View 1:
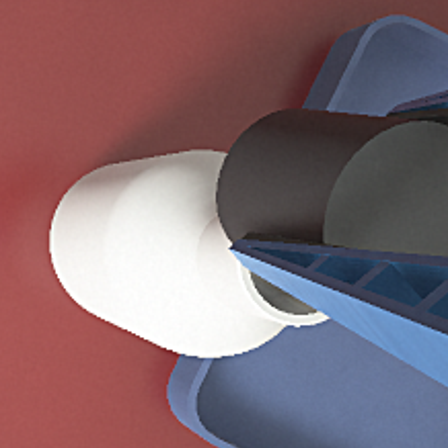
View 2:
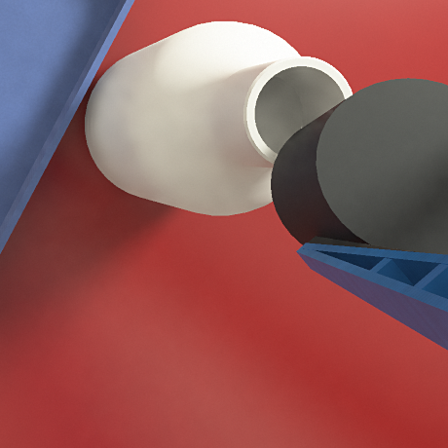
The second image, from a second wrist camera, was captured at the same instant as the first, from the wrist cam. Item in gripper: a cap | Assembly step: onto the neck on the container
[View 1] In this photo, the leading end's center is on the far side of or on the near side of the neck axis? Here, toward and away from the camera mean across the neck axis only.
near side

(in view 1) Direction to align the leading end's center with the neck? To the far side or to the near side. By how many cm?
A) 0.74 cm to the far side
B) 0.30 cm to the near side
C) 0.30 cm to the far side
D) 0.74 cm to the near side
A

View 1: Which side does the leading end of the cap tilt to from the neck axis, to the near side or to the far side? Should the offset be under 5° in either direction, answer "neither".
near side

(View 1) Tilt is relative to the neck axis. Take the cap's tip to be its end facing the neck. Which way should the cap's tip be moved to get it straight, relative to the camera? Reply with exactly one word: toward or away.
away
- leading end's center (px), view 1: [286, 187]
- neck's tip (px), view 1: [298, 265]
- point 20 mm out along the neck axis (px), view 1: [367, 274]
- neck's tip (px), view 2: [300, 113]
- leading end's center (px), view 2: [349, 188]
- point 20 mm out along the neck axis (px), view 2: [357, 108]
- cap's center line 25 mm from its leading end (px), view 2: [411, 167]
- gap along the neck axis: 0.78 cm
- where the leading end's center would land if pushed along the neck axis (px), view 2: [328, 185]
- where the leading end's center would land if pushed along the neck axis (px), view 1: [264, 188]
